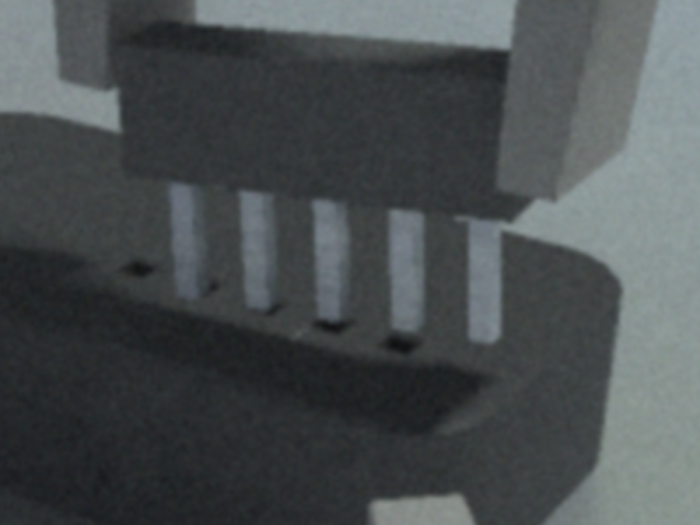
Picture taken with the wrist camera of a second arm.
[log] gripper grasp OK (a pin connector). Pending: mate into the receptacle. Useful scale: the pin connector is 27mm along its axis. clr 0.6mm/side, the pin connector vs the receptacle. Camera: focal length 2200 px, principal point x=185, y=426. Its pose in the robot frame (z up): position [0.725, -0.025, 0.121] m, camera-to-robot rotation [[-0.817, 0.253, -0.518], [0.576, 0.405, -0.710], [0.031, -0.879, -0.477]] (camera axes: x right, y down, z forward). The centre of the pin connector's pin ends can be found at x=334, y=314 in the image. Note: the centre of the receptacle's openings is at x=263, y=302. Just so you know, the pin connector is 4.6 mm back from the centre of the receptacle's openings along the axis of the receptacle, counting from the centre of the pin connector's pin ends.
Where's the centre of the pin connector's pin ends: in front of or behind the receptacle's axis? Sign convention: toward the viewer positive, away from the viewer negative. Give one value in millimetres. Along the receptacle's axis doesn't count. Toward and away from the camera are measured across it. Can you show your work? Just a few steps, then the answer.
Bottom at x=334, y=314, receptacle at x=263, y=302
Gap along the axis ≈ 4.6 mm
Pushed straight in, it lands at x=331, y=356
Its miss has a component of 49.2 px toward the viewer
Scale that way ≈ 4.21 px/mm
Offset = 49.2 / 4.21 = 11.7 mm
Final answer: 11.7
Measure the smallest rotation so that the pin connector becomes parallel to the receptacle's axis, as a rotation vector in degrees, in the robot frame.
[-5, -3, 0]
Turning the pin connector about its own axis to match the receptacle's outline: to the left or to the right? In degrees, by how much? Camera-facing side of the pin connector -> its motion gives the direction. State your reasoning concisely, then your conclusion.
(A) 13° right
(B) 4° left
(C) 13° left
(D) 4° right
Across its bottom, its midline runs from x=182, y=292 to x=496, y=338
Matched to the receptacle, that would run from x=188, y=288 to x=492, y=342
So it's rolled about 4° to the right
Final answer: B
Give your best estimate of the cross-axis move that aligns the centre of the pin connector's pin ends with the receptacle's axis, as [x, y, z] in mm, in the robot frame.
[-1.7, -13.7, 0.0]
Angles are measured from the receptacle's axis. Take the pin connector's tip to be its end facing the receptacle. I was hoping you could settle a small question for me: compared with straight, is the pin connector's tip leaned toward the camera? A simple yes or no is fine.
Yes
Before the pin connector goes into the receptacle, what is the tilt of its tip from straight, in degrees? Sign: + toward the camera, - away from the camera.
+2°
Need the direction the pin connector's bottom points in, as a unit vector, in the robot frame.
[-0.05, 0.09, -0.99]
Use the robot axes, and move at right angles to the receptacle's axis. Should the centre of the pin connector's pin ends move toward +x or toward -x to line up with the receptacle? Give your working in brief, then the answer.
Move to the right ≈ -7.4 mm, along [-0.77, 0.63, 0.00]
Move away from the viewer ≈ 11.7 mm, along [-0.63, -0.77, 0.00]
x: -7.4 × -0.77 + 11.7 × -0.63 = -1.7 mm
Final answer: -x
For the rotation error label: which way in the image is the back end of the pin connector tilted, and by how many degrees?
Left, 5°
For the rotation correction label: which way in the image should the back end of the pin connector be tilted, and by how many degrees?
Right, 5°
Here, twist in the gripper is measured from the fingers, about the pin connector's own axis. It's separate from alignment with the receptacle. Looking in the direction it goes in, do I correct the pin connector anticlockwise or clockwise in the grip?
clockwise
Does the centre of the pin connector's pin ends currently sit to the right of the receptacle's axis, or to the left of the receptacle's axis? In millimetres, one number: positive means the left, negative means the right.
-7.4
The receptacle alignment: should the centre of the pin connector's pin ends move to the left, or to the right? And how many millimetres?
7.4 mm left
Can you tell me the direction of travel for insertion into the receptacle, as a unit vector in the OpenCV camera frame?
[-0.03, 0.88, 0.48]
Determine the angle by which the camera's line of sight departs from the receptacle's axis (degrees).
65
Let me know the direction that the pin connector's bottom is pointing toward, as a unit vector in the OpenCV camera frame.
[0.06, 0.90, 0.43]
